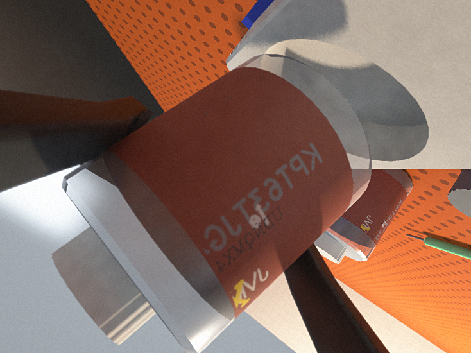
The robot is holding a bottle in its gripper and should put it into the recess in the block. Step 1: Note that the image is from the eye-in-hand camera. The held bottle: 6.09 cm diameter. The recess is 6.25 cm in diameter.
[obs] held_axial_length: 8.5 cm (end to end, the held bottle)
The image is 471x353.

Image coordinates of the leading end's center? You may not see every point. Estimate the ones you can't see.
[295, 134]
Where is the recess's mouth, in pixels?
[334, 107]
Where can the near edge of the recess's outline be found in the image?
[370, 60]
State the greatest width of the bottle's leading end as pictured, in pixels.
163 px
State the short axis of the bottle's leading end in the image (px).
100 px
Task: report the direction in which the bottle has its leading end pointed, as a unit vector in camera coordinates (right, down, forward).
[0.75, -0.57, 0.34]
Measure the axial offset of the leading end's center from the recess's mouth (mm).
15.5 mm
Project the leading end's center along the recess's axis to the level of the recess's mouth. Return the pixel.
[318, 100]
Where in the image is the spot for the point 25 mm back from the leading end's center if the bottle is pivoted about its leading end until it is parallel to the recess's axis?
[255, 190]
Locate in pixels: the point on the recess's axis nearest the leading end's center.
[310, 142]
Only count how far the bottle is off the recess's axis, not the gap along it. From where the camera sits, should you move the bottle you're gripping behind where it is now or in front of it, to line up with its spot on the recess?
In front
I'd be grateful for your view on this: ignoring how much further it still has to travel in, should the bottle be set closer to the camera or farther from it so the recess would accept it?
closer
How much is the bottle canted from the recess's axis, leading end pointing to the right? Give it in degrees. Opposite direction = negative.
13.5
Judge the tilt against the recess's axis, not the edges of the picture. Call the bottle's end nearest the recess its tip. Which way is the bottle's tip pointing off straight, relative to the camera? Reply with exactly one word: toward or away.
away
